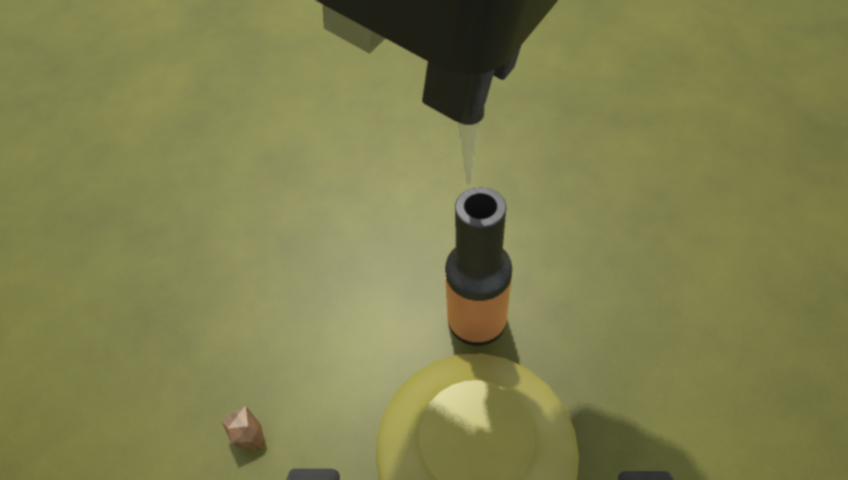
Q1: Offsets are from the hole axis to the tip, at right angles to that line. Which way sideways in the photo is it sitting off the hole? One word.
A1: left
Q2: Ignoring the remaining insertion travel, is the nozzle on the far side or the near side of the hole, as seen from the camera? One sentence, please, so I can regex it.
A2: It is on the far side.
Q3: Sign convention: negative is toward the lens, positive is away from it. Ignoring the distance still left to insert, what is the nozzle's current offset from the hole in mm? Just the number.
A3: 3.7
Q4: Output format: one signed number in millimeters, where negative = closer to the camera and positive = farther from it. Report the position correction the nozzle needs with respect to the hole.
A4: -3.7
